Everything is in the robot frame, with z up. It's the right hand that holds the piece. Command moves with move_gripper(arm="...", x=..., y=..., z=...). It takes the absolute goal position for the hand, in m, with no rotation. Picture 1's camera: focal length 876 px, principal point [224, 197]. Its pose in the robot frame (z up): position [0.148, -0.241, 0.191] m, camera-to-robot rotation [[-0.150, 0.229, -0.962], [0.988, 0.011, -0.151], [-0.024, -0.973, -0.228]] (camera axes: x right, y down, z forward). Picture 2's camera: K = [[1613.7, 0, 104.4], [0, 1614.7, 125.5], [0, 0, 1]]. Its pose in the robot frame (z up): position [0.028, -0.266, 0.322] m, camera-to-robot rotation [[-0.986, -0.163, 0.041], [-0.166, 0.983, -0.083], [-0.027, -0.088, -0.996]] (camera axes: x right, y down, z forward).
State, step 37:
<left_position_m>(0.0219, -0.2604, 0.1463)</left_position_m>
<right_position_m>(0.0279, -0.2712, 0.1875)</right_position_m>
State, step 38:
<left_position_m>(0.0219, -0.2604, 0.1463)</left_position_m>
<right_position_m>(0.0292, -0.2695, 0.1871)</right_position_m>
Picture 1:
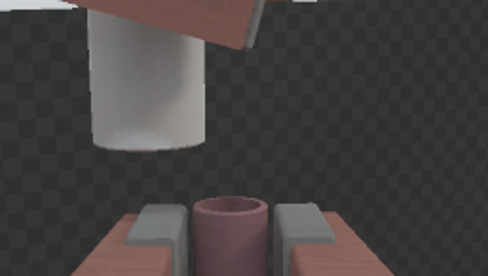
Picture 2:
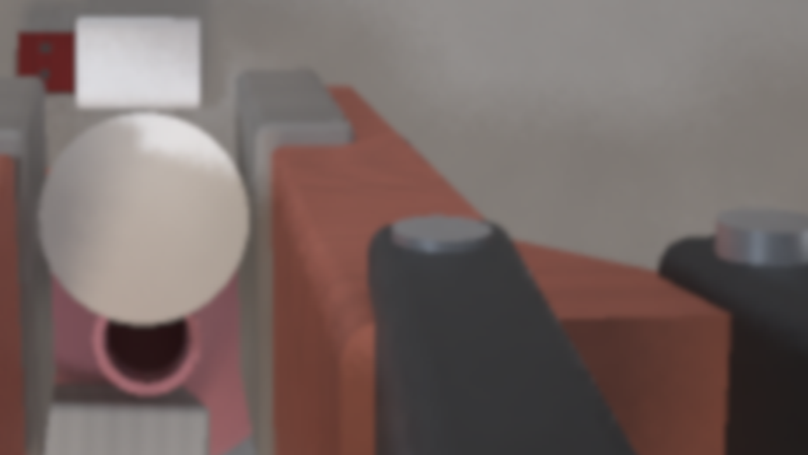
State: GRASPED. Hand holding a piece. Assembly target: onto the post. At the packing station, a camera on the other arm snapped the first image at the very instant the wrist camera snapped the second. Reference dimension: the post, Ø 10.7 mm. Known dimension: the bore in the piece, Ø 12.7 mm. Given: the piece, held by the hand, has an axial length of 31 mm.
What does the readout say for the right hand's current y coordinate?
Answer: -0.2695 m

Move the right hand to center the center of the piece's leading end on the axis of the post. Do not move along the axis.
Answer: move_gripper(arm="right", x=0.0270, y=-0.2585, z=0.1870)
